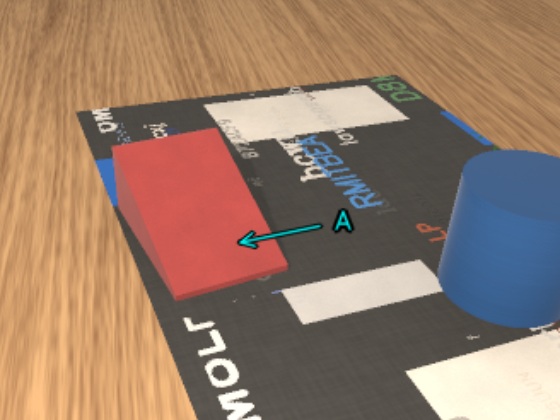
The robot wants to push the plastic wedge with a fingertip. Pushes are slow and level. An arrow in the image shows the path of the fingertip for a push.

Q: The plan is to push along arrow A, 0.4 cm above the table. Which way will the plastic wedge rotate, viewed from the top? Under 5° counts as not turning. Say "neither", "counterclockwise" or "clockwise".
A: clockwise
